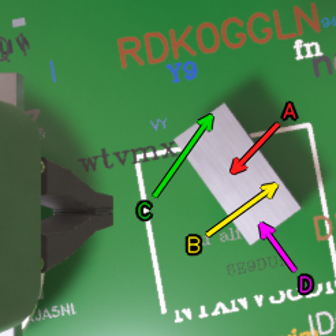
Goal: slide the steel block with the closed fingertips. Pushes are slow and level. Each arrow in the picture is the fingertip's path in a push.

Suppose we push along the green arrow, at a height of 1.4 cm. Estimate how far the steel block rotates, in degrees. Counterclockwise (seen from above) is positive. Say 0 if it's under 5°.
-33
